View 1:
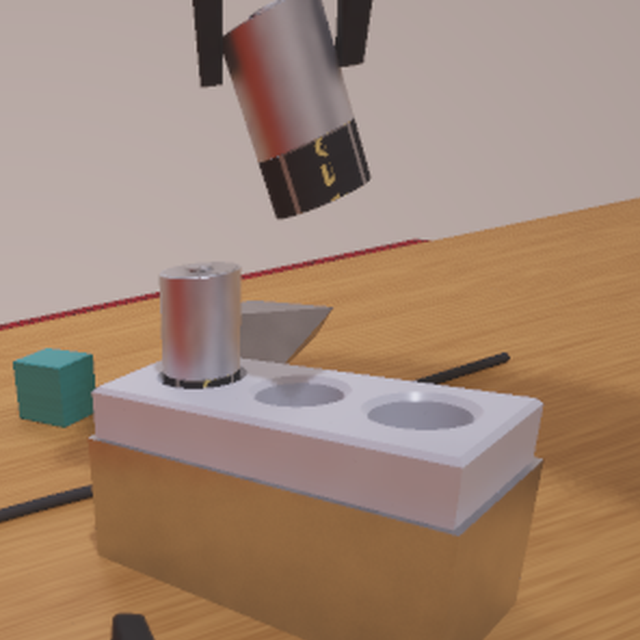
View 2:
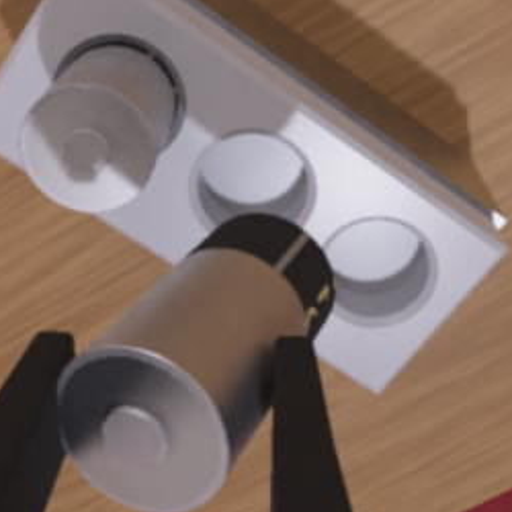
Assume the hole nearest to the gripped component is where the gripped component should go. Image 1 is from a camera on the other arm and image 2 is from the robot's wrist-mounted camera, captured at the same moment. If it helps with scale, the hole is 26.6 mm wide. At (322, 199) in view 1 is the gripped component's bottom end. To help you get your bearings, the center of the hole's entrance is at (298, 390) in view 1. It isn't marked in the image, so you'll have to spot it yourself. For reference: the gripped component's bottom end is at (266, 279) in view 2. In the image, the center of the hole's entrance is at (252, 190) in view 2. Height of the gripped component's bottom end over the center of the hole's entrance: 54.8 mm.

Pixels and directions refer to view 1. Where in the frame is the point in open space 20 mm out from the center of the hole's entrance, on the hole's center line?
(301, 326)
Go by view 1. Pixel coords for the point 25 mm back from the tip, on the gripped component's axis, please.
(295, 109)
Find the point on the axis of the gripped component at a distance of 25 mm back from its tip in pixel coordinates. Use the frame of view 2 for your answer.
(211, 345)
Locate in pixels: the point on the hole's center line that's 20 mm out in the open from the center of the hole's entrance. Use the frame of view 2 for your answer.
(249, 223)
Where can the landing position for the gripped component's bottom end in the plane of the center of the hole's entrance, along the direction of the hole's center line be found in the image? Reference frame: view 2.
(272, 175)
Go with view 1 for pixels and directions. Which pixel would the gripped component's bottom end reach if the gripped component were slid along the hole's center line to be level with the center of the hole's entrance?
(313, 385)
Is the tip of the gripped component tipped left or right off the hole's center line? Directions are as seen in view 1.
right
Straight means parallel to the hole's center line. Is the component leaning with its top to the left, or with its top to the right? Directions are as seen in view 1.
Top to the left
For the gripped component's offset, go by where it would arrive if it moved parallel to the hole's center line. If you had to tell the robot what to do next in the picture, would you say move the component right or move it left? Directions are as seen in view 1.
I'd say move it left.
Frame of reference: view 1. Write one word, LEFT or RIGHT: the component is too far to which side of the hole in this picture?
RIGHT
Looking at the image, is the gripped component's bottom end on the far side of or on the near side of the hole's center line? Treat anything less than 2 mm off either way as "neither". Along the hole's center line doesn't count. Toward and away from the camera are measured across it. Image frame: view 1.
far side
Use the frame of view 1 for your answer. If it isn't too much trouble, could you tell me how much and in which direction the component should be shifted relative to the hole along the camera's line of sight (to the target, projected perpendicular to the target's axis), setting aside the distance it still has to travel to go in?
4.2 mm toward the camera
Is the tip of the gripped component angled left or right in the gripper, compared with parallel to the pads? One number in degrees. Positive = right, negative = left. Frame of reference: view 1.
+19
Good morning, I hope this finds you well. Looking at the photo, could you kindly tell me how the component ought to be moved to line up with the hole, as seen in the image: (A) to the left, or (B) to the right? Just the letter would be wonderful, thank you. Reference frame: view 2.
A
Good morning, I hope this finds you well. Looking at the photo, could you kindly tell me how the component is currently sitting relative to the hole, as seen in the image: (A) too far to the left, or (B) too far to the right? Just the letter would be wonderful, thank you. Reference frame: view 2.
B
